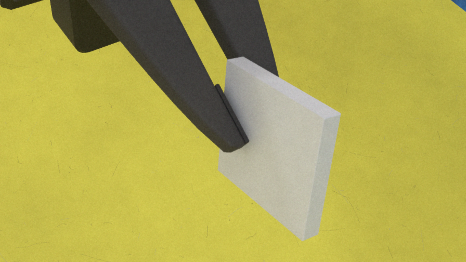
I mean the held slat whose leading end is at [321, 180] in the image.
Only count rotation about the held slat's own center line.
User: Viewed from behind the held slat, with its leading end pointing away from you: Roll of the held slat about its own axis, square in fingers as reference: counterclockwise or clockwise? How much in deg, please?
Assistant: counterclockwise, 11 deg
